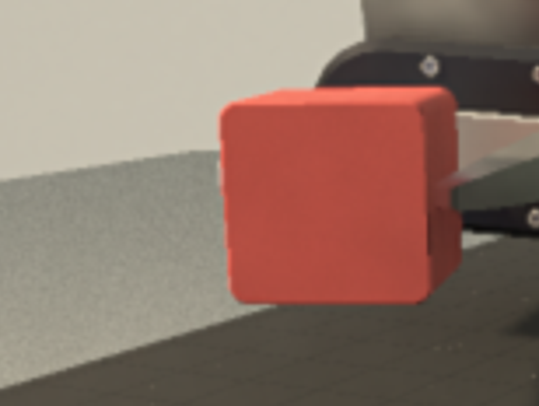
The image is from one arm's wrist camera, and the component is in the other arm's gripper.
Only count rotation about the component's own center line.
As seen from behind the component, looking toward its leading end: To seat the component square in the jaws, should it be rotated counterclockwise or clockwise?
Counterclockwise

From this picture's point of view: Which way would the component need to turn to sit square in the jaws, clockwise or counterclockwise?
Clockwise

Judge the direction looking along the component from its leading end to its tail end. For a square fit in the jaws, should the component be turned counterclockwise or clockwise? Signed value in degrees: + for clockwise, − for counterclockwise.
4
